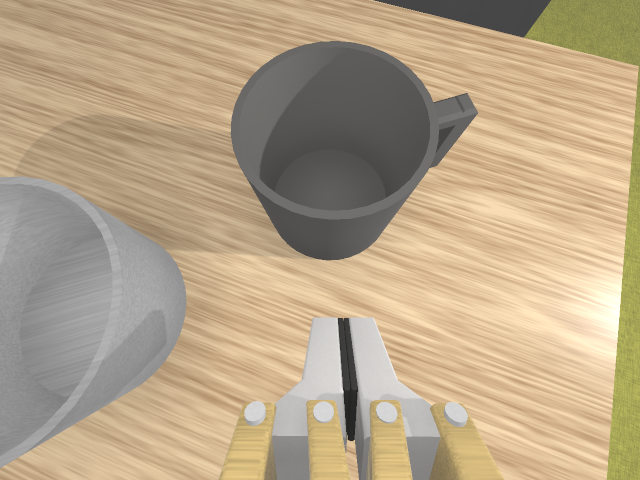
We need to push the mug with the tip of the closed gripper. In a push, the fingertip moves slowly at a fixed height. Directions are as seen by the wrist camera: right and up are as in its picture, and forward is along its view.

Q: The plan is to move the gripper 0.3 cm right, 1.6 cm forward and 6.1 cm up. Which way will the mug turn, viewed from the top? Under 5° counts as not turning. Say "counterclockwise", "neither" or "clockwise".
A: neither
